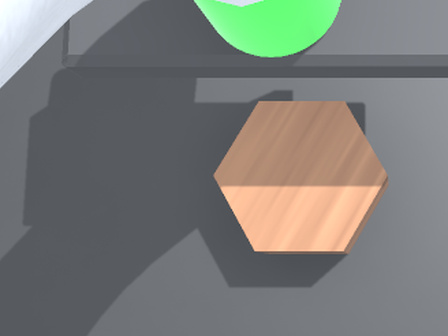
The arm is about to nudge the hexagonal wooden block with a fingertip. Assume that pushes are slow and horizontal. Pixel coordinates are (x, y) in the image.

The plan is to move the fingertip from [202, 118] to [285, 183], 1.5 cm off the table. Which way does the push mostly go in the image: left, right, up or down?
right

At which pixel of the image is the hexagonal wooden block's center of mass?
[305, 180]

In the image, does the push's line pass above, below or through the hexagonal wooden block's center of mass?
Below it

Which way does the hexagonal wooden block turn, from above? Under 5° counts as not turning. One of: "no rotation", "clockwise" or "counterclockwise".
counterclockwise
